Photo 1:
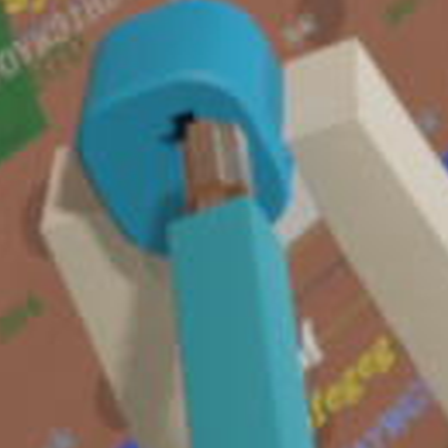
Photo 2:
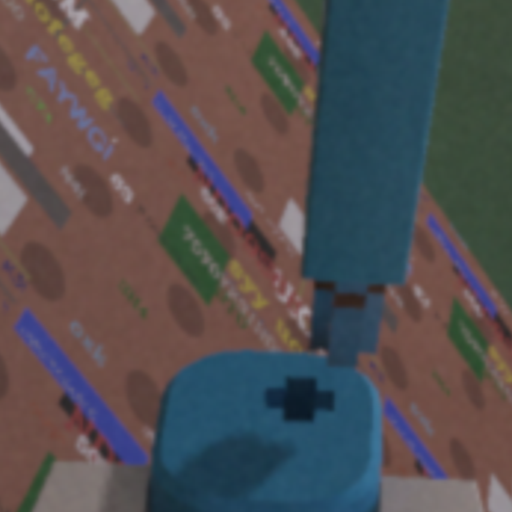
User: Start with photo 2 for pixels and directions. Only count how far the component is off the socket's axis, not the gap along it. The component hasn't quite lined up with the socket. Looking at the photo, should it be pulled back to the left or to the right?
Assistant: It should be pulled back to the left.
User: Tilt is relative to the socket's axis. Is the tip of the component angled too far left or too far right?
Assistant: Too far left
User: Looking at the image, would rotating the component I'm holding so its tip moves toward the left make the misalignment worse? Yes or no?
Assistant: Yes
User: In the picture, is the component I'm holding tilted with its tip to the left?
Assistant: Yes
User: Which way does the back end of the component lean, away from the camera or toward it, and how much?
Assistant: Toward the camera, 14.9 degrees.
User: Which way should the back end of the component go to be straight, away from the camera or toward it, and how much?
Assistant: Away from the camera, 14.9 degrees.
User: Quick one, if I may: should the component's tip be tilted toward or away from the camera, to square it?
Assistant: Toward
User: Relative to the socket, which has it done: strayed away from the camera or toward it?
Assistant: away
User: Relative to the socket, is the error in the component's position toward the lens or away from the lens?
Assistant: Away from the lens
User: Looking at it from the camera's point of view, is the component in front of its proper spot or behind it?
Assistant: behind
